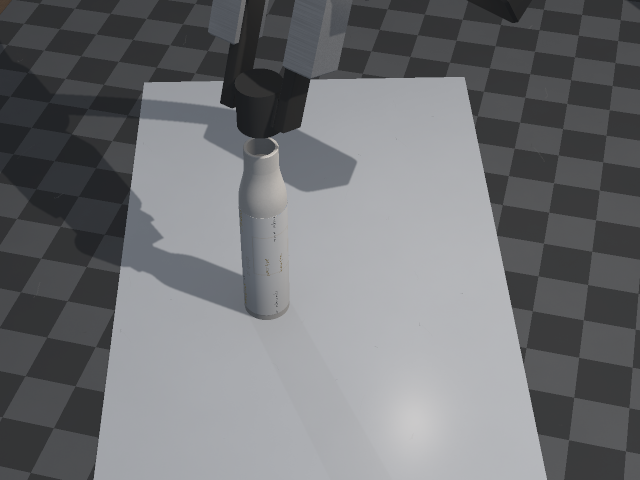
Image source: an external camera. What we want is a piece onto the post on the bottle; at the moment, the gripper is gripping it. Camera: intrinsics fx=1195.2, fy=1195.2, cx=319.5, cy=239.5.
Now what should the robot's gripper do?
It's lined up and straight, so slide it straight on.
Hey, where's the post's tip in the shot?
(260,146)
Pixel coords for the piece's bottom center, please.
(260,124)
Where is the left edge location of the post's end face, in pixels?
(242,147)
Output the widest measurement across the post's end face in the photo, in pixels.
36 px
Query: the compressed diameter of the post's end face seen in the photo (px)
22 px
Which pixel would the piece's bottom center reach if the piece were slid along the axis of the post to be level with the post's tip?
(261,146)
